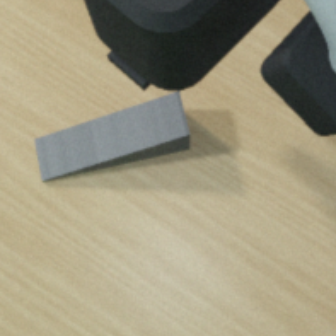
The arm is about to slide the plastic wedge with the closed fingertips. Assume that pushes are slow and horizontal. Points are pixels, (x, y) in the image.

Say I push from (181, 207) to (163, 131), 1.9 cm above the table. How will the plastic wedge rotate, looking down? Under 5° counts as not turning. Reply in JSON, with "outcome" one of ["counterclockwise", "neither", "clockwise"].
{"outcome": "counterclockwise"}
